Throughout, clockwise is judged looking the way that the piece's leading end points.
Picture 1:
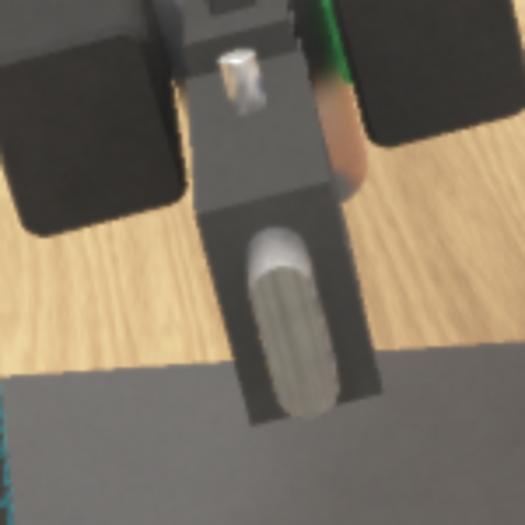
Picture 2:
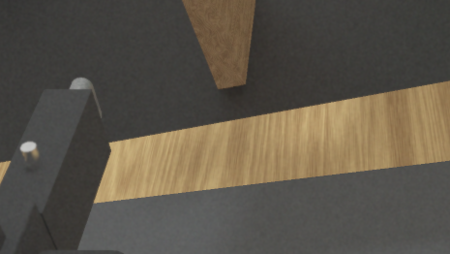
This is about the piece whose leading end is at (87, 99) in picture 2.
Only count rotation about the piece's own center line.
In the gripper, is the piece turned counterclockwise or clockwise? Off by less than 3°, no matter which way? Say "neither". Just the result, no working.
neither
